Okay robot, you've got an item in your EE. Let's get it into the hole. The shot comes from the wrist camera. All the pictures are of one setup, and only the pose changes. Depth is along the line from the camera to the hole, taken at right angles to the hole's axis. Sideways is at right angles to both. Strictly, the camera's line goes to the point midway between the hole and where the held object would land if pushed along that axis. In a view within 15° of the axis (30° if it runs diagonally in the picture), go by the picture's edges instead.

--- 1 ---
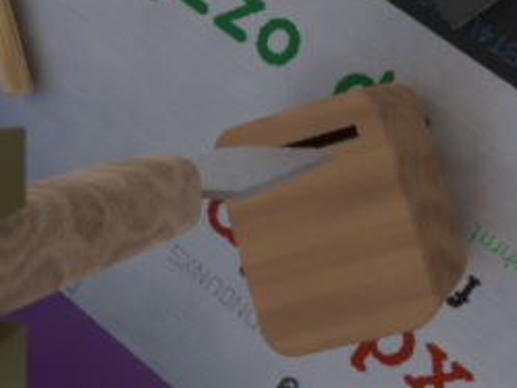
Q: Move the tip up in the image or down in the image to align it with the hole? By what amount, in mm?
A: Down, 0.5 mm
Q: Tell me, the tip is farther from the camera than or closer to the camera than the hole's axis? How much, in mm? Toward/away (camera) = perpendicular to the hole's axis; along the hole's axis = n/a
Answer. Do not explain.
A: Closer, 5.5 mm
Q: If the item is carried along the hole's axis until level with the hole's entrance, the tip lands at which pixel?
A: (325, 136)
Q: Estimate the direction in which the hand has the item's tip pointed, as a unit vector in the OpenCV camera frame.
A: [0.29, 0.00, 0.96]

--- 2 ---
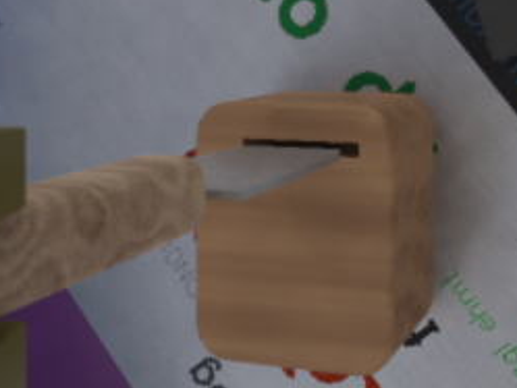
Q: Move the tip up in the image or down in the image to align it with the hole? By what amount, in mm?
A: 0.0 mm
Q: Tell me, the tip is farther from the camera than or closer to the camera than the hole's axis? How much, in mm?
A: 0.0 mm
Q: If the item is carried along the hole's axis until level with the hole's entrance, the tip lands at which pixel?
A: (299, 147)
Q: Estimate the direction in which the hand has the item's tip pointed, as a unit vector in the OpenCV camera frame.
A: [0.31, 0.00, 0.95]

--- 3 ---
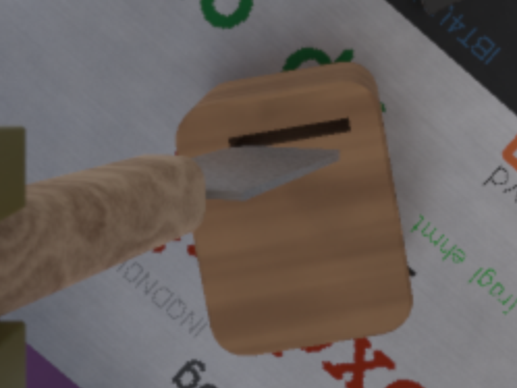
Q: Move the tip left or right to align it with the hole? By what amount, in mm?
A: Left, 1.6 mm
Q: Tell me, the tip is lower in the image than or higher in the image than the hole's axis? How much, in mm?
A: Lower, 2.0 mm
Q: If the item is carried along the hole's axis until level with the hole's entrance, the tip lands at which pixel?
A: (297, 143)
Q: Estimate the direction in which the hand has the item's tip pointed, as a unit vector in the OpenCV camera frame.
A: [0.31, 0.00, 0.95]

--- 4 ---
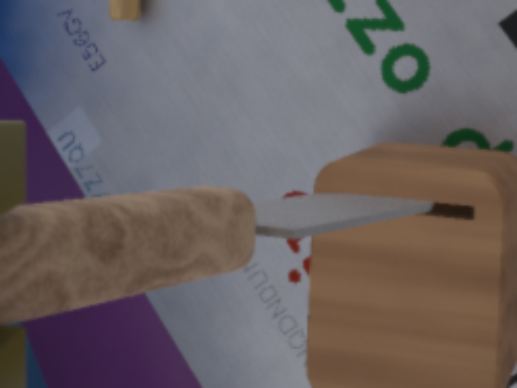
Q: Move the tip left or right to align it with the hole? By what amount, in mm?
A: Left, 0.4 mm
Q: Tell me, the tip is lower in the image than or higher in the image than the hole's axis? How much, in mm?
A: Higher, 5.9 mm
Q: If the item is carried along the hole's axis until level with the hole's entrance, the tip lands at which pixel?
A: (417, 181)
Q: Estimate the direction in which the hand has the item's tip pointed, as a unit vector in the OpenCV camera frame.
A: [0.50, 0.08, 0.86]

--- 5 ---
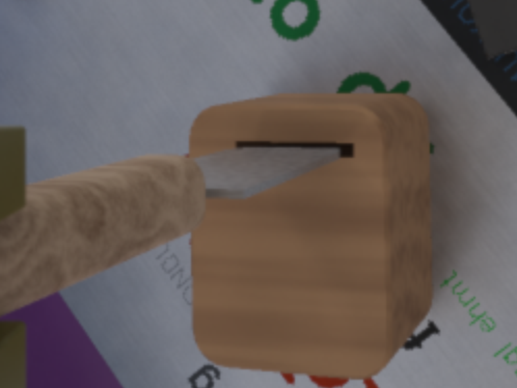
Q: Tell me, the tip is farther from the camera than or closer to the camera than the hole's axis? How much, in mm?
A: Closer, 0.4 mm
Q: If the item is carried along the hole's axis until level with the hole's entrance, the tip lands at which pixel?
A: (295, 149)
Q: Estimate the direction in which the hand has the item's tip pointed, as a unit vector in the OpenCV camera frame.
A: [0.31, 0.00, 0.95]

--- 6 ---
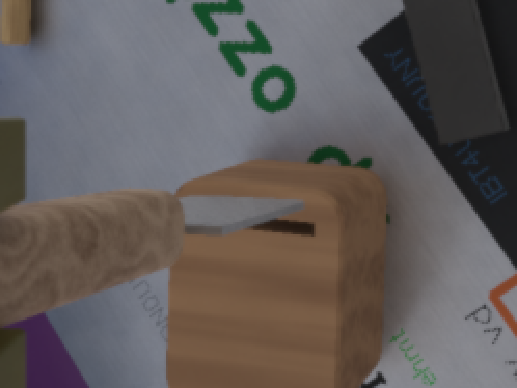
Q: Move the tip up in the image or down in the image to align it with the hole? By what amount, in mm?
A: Down, 5.5 mm
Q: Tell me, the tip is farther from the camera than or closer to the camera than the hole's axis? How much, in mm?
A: Closer, 13.6 mm
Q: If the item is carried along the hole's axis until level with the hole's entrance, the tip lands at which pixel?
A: (299, 181)
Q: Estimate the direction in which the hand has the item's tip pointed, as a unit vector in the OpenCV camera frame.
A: [0.23, 0.10, 0.97]

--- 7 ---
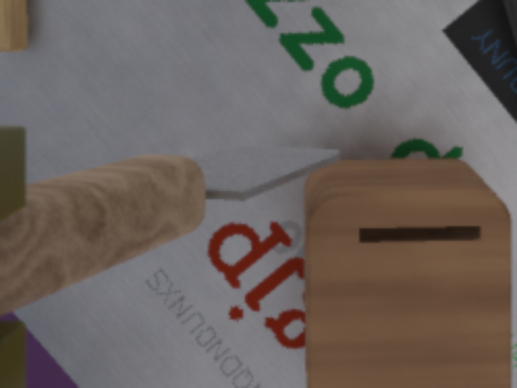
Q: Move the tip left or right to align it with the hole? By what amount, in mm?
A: Right, 27.7 mm
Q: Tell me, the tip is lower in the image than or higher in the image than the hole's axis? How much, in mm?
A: Higher, 20.1 mm
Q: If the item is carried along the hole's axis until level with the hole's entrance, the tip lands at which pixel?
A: (295, 145)
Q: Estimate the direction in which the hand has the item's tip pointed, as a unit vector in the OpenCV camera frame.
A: [0.31, 0.00, 0.95]

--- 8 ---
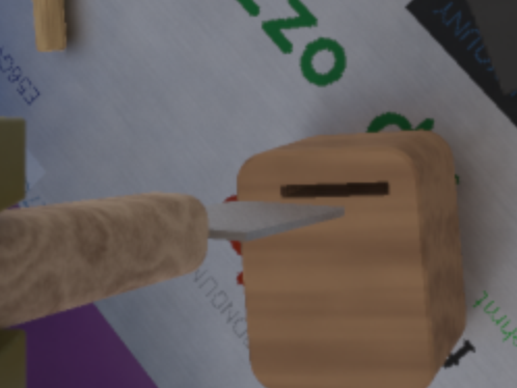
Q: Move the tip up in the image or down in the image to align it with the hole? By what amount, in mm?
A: Down, 0.3 mm
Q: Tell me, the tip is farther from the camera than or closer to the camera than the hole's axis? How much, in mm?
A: Closer, 0.2 mm
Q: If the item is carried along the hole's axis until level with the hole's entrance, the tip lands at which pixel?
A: (333, 188)
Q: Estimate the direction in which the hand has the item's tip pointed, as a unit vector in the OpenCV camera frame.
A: [0.32, 0.10, 0.94]
